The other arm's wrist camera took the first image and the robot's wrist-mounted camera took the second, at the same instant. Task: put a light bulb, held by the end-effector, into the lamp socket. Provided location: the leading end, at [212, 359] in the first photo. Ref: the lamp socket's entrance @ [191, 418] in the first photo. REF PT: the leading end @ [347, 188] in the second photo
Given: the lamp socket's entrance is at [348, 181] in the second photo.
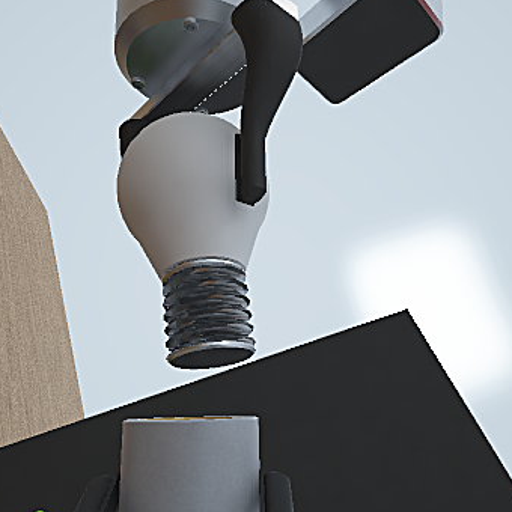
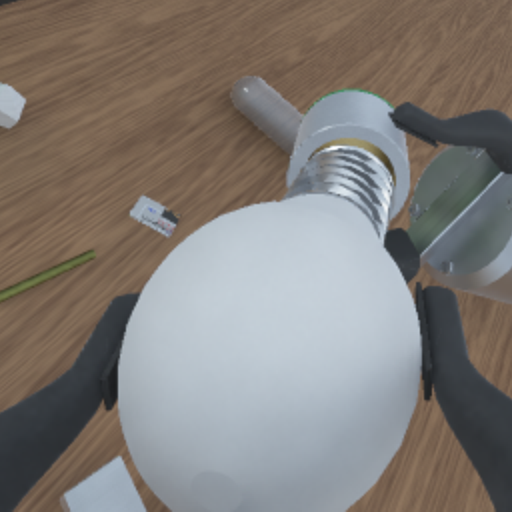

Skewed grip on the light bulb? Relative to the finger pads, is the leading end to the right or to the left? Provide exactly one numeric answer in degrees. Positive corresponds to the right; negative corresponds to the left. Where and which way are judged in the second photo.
10
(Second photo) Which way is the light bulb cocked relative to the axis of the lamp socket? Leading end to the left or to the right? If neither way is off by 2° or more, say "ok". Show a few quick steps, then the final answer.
Leading end at [347, 188]
50 mm back along its center line: [287, 326]
If it were straight, that would be at [336, 327]
The difference has a component of 48.9 px to the left
At about 5.62 px/mm, that's 48.9 / 5.62 = 8.7 mm
Its rear end leans asin(8.7 / 50) = 10° that way, so its leading end points to the right
Final answer: Right
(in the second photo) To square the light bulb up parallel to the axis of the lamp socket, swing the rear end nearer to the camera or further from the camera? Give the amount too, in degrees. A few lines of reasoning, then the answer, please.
If it were straight, the light bulb would be seen about 29° from end-on
It's seen about 31° from end-on
Its rear end leans 31 - 29 = 2° further from the camera, so its leading end points nearer to the camera
Final answer: 2° nearer
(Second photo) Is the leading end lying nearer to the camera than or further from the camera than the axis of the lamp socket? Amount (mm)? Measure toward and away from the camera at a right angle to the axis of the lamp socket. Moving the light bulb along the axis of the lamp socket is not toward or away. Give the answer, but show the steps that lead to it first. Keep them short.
The second photo: leading end at [347, 188], lamp socket at [348, 181]
The first photo: leading end at [212, 359], lamp socket at [191, 418]
Let g be the gap along the axis, d the offset away from the second photo's camera, and s the offset to the right in the second photo
s ≈ -0.3 mm
In the second photo it looks 1.8 mm out along the axis: 0.47 g + 0.88 d = 1.8
In the first photo it looks 16.0 mm out along the axis: 1.0 g - 0.01 d - 0.02 s = 16.0
Solving: g = 15.9 mm, d = -6.5 mm
Final answer: 6.5 mm nearer
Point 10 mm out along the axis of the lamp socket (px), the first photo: [192, 380]
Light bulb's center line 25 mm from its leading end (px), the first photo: [203, 278]
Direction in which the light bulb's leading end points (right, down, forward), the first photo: [0.14, 0.92, -0.37]
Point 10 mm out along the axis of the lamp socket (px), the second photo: [347, 199]
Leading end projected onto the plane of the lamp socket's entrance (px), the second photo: [349, 160]
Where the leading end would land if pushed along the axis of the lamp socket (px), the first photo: [212, 417]
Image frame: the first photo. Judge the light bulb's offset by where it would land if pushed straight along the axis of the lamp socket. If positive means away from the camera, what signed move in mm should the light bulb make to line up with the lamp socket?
-3.5 mm
